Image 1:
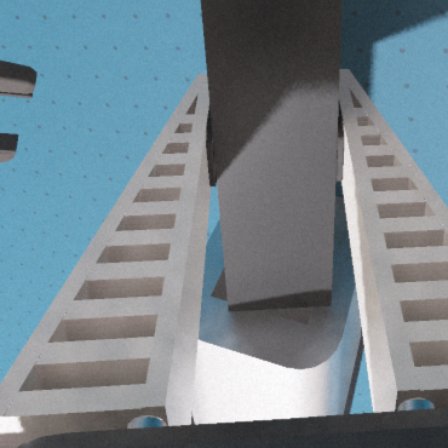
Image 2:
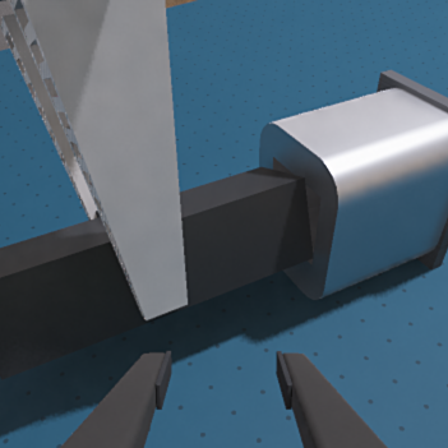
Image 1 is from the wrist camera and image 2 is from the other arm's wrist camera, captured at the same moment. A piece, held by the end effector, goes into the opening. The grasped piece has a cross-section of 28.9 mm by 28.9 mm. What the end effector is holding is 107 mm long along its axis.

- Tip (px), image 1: [278, 263]
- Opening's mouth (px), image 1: [275, 266]
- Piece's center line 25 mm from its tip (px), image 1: [277, 204]
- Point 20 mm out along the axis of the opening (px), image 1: [273, 220]
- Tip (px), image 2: [286, 210]
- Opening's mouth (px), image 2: [292, 211]
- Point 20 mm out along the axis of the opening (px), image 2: [244, 228]
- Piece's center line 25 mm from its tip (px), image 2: [225, 232]
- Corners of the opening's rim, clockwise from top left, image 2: [273, 156], [321, 197], [311, 265], [270, 222]
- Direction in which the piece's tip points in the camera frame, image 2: [0.89, -0.35, 0.30]
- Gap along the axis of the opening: 1.8 mm
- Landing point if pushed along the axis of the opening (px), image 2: [290, 209]
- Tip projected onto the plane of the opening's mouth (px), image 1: [279, 267]

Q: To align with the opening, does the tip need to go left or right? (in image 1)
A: Left

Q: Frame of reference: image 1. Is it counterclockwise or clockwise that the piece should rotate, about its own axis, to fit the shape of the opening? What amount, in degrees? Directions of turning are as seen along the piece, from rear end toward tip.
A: 20° clockwise

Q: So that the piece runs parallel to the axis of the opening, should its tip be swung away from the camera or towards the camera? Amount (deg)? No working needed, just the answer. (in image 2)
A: 0°
